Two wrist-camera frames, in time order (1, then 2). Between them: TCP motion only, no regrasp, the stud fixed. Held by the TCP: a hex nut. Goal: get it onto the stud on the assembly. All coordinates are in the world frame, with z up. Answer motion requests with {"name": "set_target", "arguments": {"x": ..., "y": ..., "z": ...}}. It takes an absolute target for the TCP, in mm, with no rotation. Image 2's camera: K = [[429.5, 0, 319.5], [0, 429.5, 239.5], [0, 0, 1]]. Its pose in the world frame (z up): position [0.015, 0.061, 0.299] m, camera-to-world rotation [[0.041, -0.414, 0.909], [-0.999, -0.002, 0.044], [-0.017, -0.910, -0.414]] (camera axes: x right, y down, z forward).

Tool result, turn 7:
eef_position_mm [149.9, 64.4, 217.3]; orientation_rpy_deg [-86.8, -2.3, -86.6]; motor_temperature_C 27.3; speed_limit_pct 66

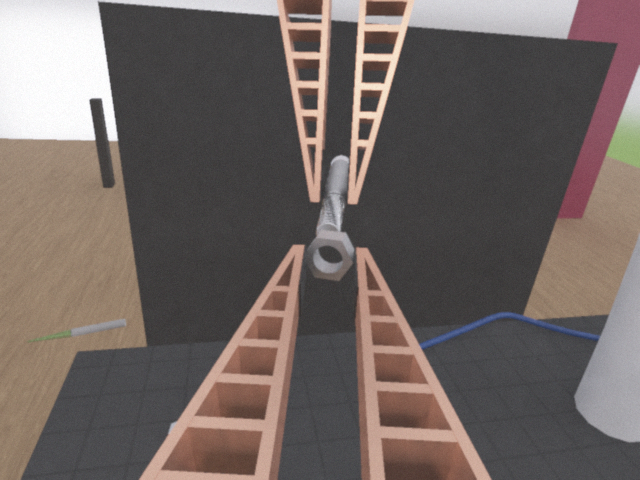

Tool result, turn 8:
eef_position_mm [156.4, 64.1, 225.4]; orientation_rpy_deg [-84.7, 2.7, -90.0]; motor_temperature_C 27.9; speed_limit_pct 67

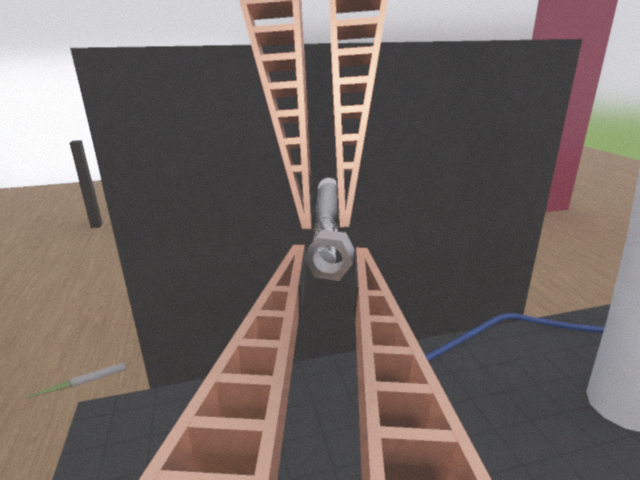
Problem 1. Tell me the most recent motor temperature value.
27.9 C
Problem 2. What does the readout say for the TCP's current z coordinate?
225.4
